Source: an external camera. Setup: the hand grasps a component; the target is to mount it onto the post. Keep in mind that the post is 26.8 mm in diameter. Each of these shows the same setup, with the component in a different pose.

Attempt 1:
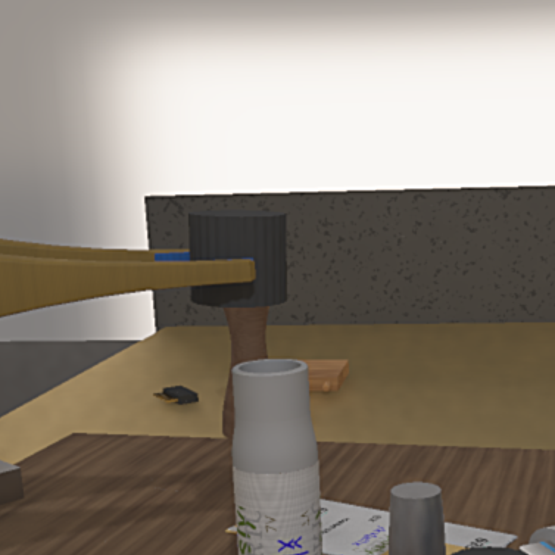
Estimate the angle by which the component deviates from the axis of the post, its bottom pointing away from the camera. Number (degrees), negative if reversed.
1
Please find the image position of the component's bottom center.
[239, 300]
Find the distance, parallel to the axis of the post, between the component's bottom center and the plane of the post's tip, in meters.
0.0241 m

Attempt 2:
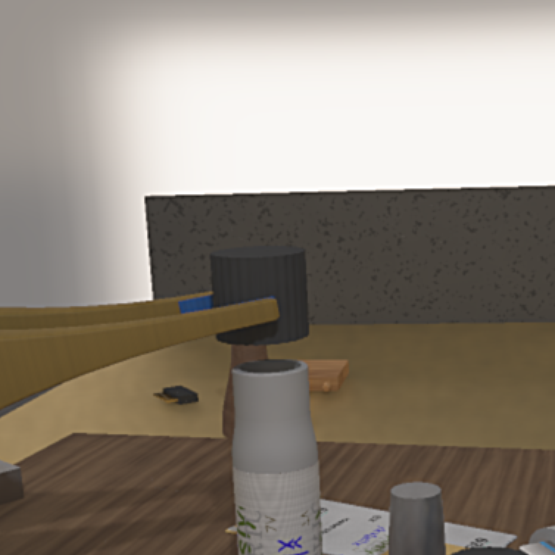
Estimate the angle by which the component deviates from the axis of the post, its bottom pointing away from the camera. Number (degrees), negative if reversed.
1
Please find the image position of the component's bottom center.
[262, 335]
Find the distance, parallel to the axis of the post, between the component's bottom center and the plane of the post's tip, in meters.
0.0105 m

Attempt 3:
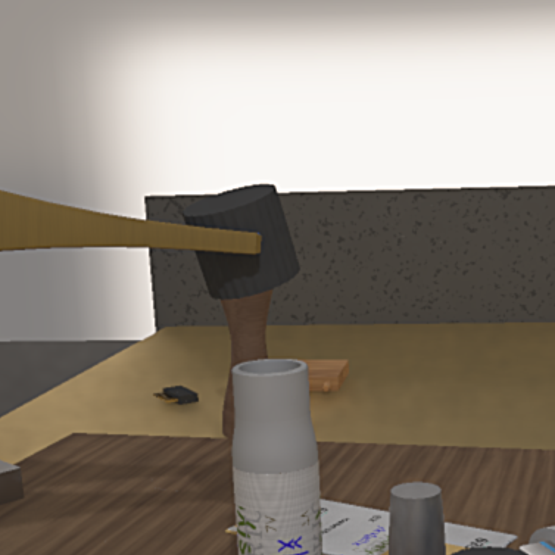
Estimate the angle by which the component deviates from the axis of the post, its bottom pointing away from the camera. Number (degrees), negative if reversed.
9
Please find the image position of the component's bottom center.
[255, 280]
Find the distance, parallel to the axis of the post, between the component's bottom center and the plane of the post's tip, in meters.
0.0300 m

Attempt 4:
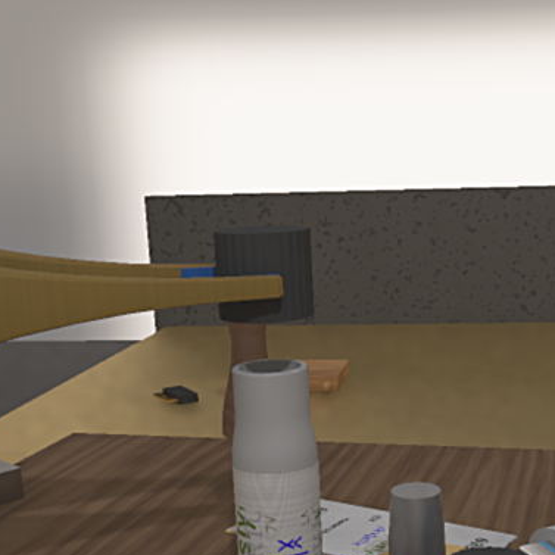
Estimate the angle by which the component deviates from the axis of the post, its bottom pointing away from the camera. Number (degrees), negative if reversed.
0
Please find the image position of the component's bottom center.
[267, 315]
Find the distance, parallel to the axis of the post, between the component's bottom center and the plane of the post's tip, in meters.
0.0182 m

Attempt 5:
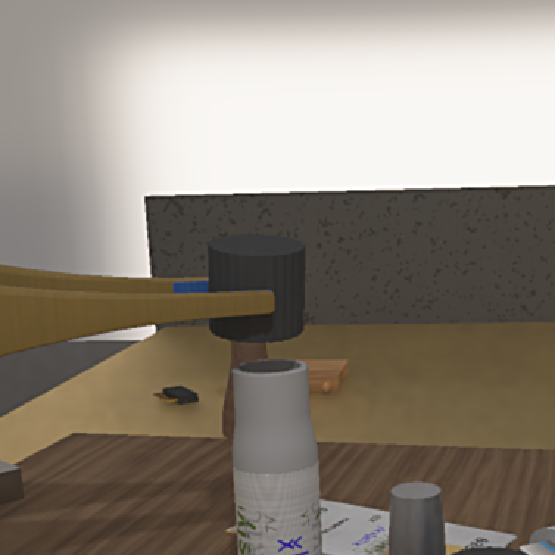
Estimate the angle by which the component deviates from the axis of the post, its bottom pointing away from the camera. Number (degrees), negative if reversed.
8
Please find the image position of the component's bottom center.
[256, 328]
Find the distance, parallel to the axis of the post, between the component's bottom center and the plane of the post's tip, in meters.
0.0138 m

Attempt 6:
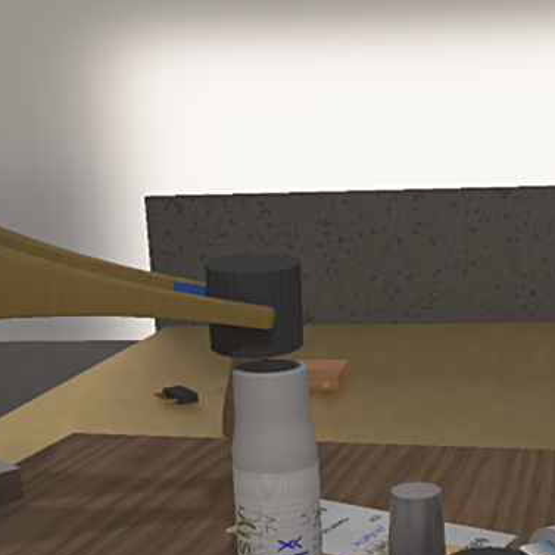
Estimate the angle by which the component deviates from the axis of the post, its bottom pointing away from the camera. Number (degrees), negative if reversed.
6
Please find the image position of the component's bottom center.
[257, 345]
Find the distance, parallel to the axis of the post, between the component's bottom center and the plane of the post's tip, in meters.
0.0069 m

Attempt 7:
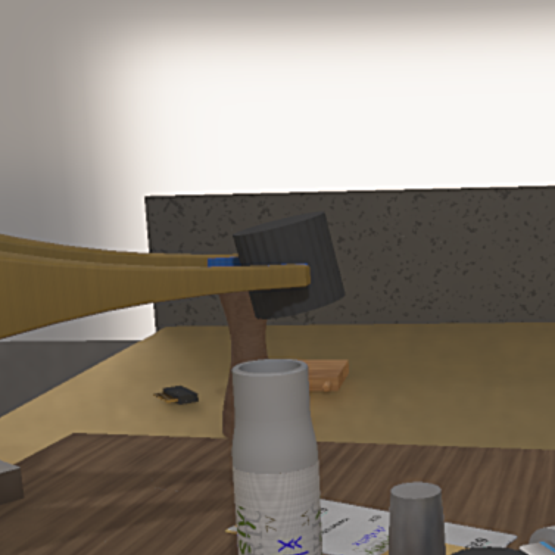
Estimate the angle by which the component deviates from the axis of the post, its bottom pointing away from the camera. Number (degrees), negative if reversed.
1
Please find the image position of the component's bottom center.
[300, 305]
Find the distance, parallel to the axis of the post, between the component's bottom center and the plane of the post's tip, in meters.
0.0204 m

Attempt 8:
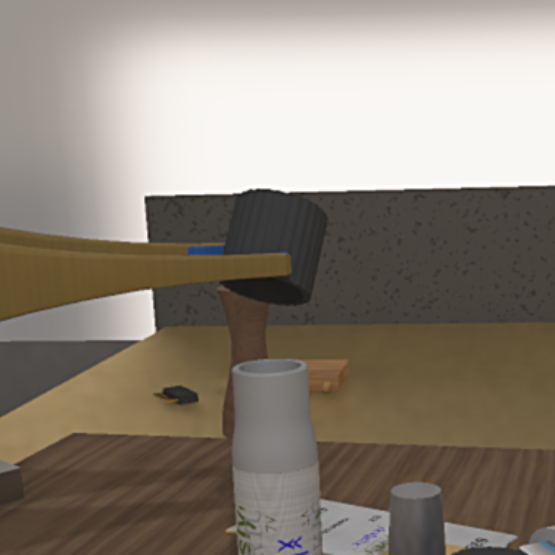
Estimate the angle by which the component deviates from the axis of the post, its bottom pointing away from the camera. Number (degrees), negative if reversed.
-26
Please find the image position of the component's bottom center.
[264, 288]
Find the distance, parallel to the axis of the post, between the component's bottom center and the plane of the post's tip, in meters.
0.0280 m
